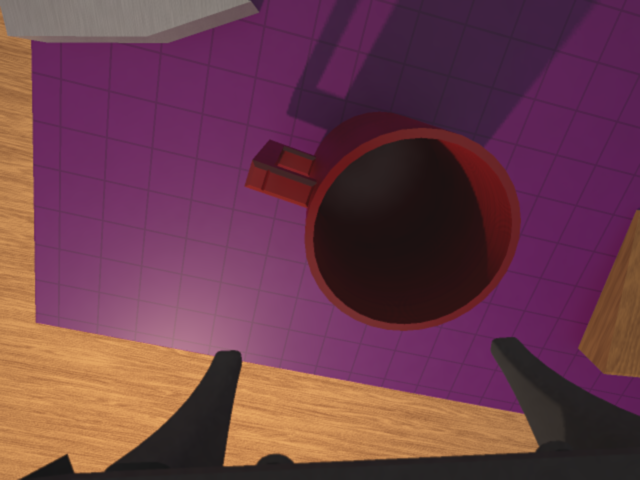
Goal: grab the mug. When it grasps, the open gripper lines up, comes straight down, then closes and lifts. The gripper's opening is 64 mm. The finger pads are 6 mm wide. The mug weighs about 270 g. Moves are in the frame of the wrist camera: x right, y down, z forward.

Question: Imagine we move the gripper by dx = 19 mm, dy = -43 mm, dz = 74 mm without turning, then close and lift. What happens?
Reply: A finger hits the mug on the way in.

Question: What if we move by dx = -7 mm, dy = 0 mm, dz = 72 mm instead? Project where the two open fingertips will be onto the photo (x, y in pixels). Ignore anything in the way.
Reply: (257, 309) and (403, 302)

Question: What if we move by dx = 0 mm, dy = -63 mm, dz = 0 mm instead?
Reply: (241, 113) and (490, 101)

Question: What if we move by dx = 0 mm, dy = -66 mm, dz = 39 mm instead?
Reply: (263, 138) and (443, 129)

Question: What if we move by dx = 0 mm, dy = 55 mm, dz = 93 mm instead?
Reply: (278, 414) and (409, 408)

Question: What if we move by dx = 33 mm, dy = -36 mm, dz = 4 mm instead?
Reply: (368, 219) and (609, 207)

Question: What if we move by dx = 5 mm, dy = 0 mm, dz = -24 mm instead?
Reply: (243, 393) and (567, 378)

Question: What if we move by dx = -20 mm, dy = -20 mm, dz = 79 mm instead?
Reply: (232, 263) and (372, 256)
